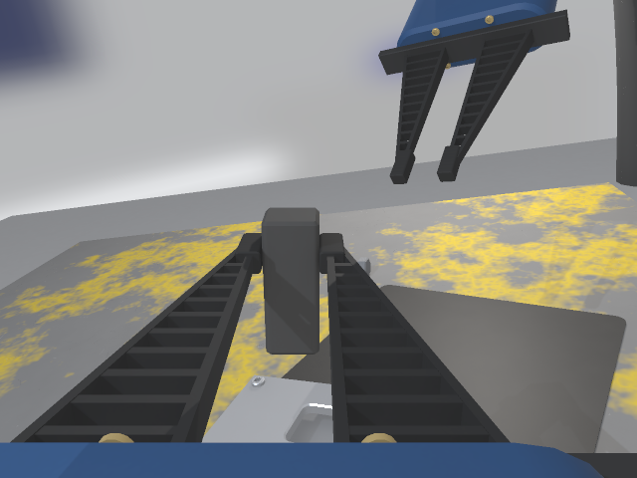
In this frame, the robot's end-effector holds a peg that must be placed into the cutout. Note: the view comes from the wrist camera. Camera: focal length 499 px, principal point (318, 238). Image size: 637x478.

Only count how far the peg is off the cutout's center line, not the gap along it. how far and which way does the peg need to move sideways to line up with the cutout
2 mm right
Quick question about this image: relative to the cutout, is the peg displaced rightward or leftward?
It's displaced leftward.
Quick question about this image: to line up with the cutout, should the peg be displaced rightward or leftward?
It should be displaced rightward.
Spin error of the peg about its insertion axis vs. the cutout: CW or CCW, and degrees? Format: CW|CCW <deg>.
CCW 23
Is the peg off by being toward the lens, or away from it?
Toward the lens, 3 mm.
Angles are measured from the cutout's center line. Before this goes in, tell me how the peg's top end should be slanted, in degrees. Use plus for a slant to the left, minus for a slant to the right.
+10°
